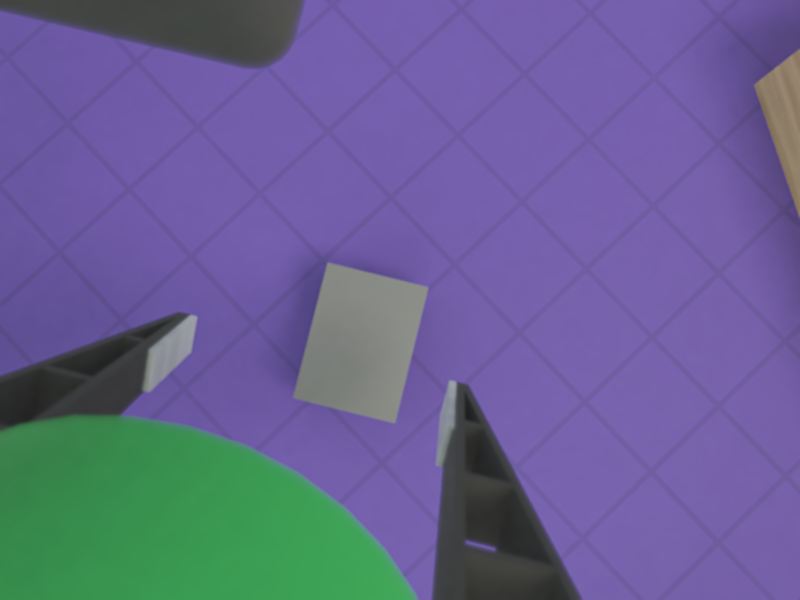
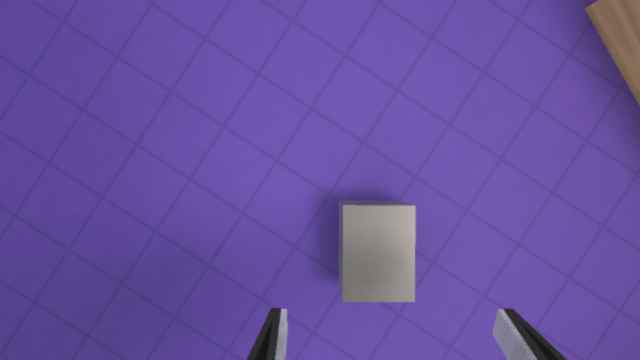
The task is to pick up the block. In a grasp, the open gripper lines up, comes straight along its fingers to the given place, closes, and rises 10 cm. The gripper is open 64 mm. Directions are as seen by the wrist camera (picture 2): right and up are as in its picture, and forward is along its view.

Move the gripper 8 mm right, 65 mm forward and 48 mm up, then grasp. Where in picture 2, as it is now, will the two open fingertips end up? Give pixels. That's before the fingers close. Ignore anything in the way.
(316, 170) and (448, 171)

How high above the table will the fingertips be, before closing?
18 mm

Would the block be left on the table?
Yes

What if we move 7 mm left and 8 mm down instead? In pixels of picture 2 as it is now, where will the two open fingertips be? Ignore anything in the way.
(265, 348) and (472, 348)

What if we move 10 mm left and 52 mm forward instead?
(275, 277) and (418, 277)
